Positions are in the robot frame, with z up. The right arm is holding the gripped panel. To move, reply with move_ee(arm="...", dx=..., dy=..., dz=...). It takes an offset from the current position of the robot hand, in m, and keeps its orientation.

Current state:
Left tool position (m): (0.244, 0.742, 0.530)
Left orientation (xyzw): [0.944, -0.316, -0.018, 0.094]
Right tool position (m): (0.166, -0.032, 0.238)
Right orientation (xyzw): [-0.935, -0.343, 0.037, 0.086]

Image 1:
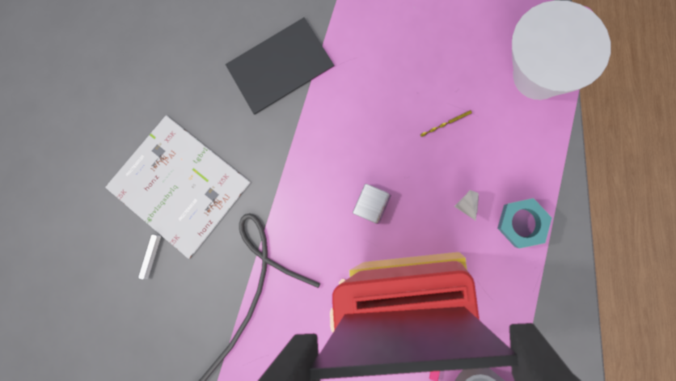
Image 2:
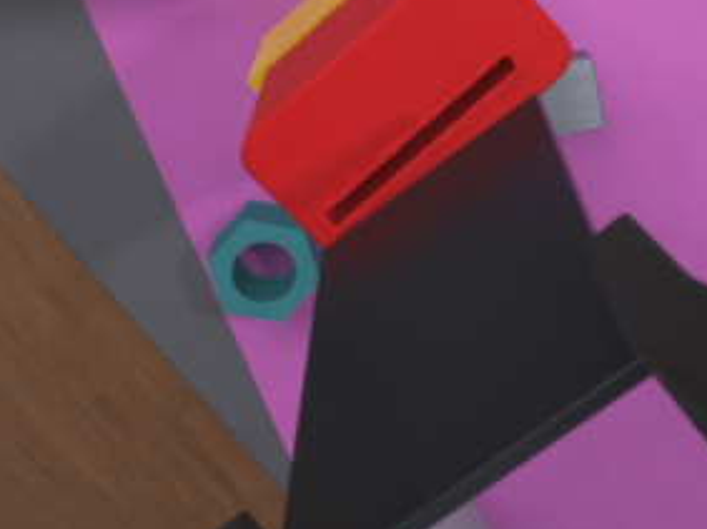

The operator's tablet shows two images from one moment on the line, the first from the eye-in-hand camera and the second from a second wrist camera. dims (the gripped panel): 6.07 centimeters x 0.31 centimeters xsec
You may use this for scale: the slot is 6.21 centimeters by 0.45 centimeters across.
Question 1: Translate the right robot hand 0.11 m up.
move_ee(arm="right", dx=0.000, dy=0.000, dz=0.110)
